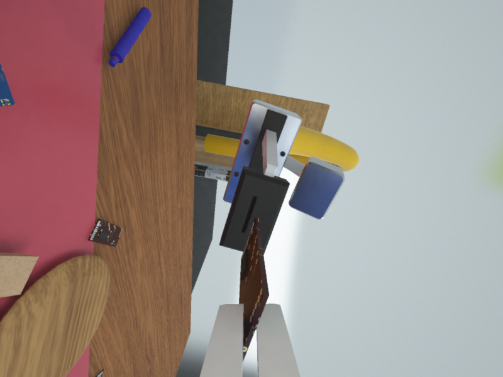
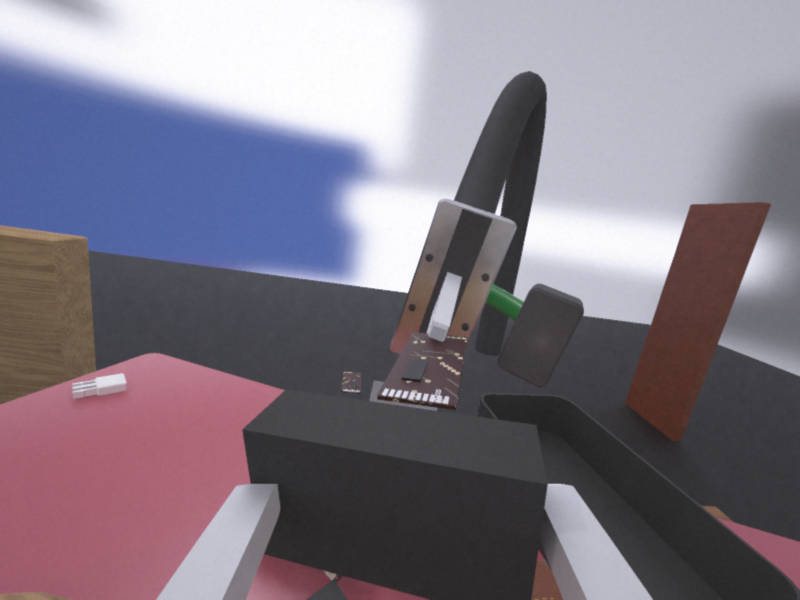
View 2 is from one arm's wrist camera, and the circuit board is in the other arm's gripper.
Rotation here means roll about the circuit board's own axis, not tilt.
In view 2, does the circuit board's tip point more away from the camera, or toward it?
toward

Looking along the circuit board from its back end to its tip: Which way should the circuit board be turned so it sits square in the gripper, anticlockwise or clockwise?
anticlockwise

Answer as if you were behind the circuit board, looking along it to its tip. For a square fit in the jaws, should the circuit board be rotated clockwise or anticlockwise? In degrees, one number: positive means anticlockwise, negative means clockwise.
+18

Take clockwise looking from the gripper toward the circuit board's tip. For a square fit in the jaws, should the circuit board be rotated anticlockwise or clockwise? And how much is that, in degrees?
anticlockwise, 18°

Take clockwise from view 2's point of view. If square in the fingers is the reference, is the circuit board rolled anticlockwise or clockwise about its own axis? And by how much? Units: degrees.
anticlockwise, 18°
